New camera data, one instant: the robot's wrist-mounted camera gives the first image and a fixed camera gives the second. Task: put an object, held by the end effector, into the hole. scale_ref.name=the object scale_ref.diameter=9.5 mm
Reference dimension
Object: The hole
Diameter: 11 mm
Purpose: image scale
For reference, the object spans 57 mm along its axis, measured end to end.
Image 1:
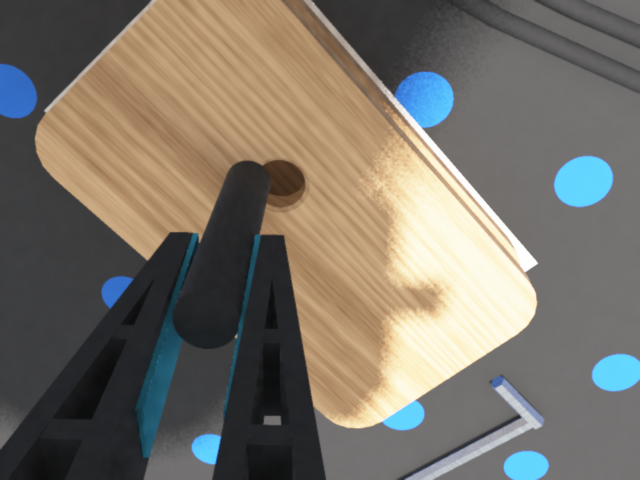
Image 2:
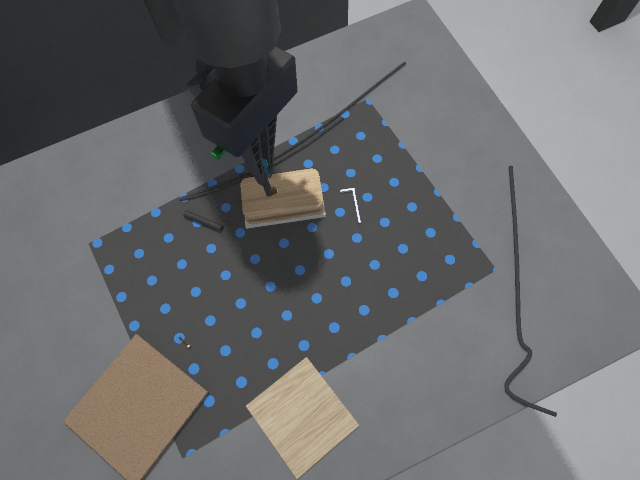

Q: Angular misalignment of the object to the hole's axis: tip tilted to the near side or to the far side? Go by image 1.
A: far side

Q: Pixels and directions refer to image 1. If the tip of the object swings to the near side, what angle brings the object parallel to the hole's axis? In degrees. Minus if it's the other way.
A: 4

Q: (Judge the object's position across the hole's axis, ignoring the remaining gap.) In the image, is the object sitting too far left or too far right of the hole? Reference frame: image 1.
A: Left
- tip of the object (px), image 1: (248, 181)
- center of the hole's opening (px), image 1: (279, 185)
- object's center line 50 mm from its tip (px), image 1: (213, 295)
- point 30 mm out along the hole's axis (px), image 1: (268, 255)
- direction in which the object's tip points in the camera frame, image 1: [0.01, -0.41, 0.91]
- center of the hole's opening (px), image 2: (272, 190)
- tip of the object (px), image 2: (269, 193)
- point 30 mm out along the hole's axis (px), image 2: (269, 178)
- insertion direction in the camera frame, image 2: [0.06, 0.42, 0.91]
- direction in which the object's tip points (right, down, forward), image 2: [0.11, 0.45, 0.89]
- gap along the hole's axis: 0.5 mm
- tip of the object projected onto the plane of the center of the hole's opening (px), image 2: (269, 193)
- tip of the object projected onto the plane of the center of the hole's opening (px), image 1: (248, 180)

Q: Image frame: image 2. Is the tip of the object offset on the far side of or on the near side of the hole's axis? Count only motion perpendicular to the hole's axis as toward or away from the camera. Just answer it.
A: near side

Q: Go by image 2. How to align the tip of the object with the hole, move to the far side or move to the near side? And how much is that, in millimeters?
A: far side, 3.5 mm

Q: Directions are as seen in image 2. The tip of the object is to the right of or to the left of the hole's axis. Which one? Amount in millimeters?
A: left, 5.6 mm

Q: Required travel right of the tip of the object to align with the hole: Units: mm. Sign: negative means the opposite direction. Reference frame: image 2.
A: 5.6

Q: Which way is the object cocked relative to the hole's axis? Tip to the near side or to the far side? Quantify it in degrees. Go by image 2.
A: near side, 3 degrees

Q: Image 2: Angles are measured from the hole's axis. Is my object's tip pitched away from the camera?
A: No.
